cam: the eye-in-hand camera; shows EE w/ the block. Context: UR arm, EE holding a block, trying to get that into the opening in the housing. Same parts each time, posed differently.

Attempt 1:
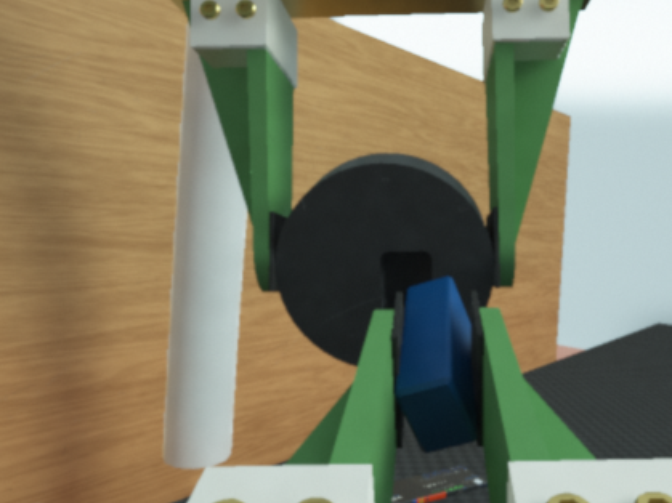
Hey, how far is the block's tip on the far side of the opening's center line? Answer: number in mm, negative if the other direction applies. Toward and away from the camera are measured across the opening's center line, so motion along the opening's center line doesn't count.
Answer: 1
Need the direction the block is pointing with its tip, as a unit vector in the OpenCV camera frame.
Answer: [0.03, -0.43, 0.90]

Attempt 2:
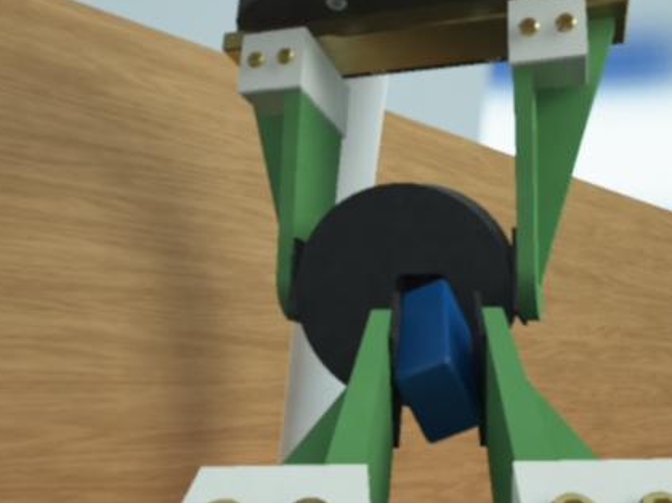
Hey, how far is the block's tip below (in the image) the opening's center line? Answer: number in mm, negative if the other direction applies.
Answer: 0
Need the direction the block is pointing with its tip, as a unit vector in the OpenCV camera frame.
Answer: [0.00, -0.30, 0.95]

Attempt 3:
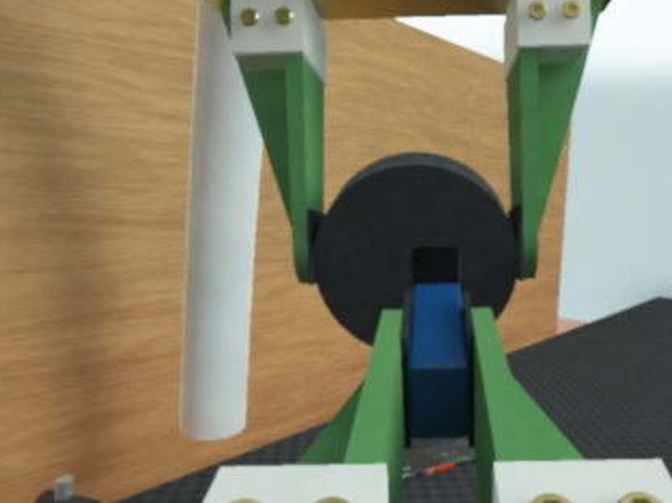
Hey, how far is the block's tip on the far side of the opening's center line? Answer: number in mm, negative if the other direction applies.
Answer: 0
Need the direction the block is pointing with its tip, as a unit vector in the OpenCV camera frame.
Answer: [0.00, -0.30, 0.95]

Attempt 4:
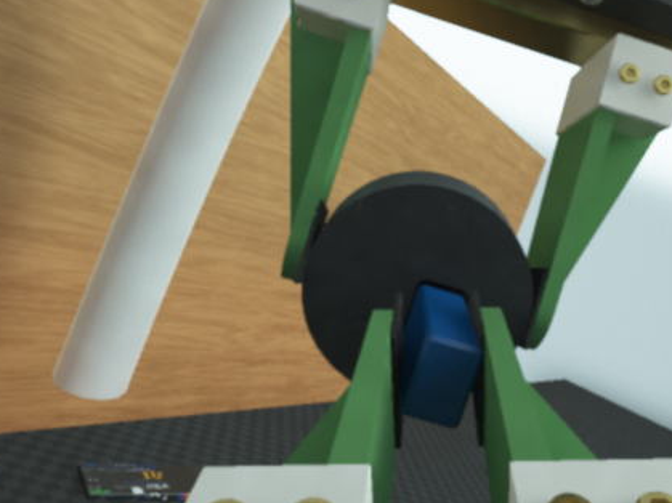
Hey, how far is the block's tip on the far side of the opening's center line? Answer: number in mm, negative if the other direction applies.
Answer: 0
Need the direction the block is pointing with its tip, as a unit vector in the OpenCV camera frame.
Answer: [-0.05, -0.15, 0.99]

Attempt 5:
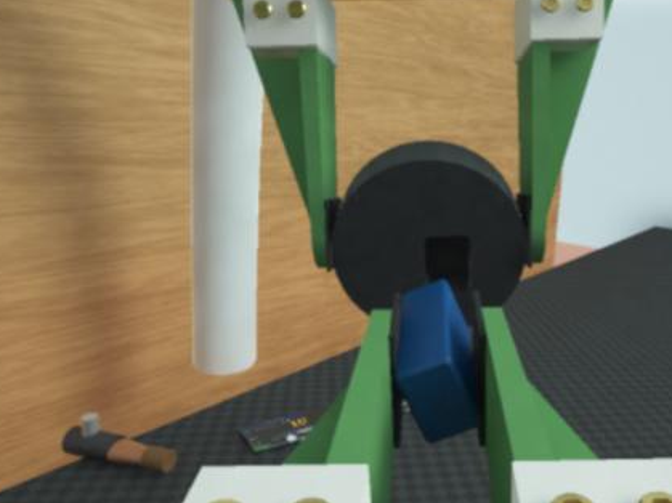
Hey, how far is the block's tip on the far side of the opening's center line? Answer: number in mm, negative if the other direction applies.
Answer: -3
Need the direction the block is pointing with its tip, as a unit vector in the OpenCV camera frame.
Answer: [0.00, -0.30, 0.95]

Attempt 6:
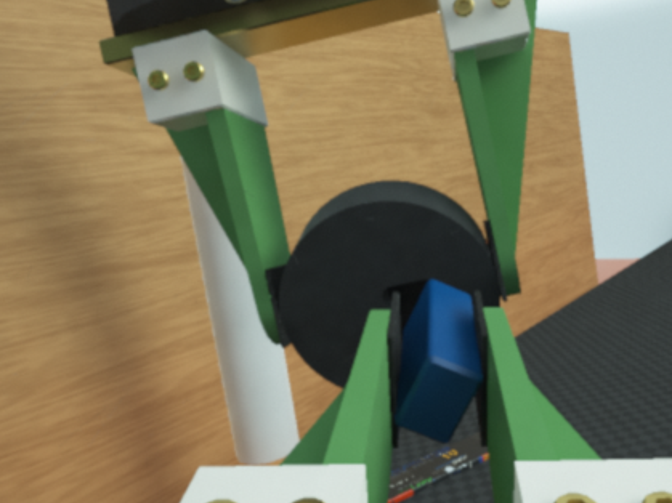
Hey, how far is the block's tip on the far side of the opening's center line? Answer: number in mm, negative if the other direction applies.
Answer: -4
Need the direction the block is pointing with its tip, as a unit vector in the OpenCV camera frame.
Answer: [0.00, -0.30, 0.95]

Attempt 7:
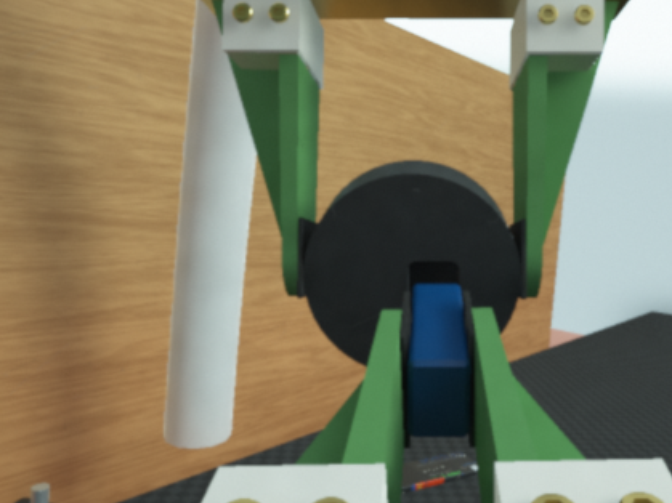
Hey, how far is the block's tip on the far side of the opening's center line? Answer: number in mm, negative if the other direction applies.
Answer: 0
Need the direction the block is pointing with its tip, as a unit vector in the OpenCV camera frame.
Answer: [0.00, -0.29, 0.96]
